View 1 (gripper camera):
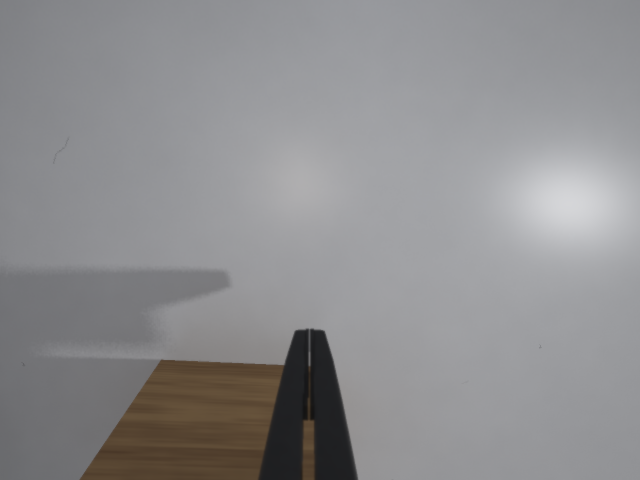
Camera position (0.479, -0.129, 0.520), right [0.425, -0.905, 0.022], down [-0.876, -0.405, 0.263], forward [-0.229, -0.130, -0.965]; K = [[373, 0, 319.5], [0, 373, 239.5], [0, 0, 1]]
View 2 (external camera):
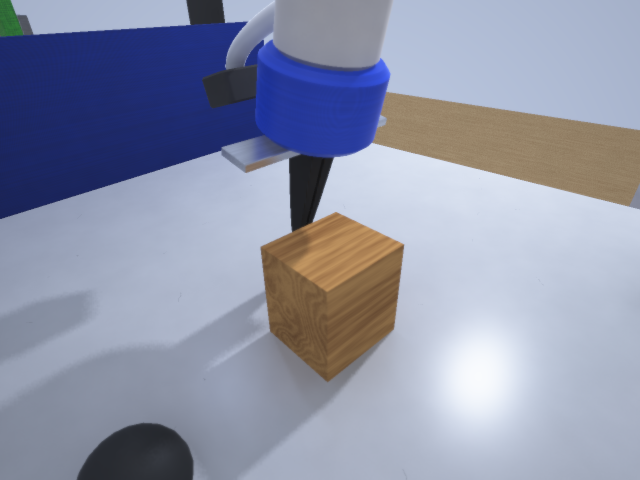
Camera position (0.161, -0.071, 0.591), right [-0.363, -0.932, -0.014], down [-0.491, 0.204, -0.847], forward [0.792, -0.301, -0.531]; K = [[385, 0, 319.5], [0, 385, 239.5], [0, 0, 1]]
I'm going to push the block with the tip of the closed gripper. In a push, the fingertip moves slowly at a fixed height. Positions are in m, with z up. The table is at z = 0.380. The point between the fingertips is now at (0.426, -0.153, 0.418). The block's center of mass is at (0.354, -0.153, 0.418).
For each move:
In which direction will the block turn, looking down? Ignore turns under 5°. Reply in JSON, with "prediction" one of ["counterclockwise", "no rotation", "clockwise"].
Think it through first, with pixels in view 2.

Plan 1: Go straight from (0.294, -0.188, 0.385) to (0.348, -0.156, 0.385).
Center of mass: (332, 291)
Path: (416, 371) to (338, 329)
The line of the push goes through the center of mass.
That leaves almost no lever to turn it.
Answer: {"prediction": "no rotation"}
